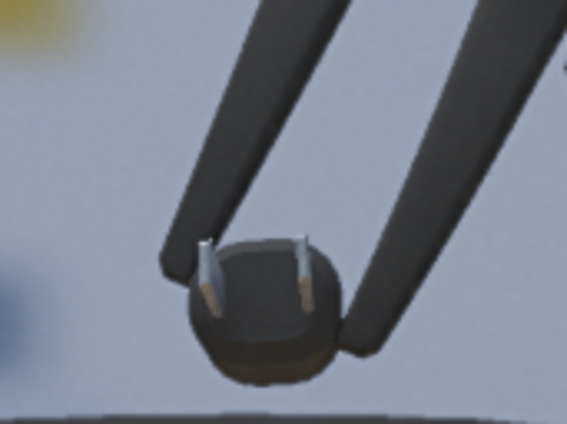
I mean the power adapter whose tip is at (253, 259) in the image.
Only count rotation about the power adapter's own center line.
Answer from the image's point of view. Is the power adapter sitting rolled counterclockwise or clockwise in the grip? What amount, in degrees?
counterclockwise, 27°
